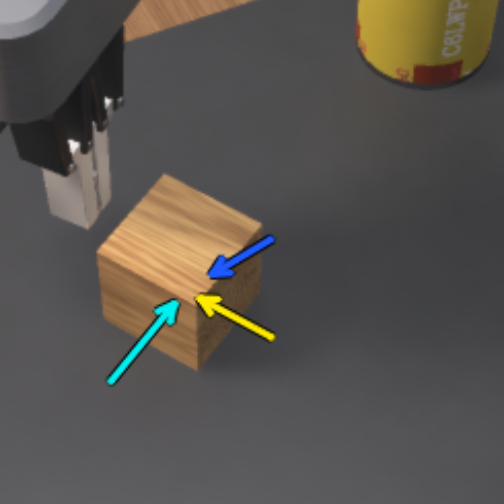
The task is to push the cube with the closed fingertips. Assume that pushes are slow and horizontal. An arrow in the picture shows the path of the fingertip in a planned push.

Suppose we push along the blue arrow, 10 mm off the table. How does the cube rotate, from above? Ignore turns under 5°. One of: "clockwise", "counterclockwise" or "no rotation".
no rotation
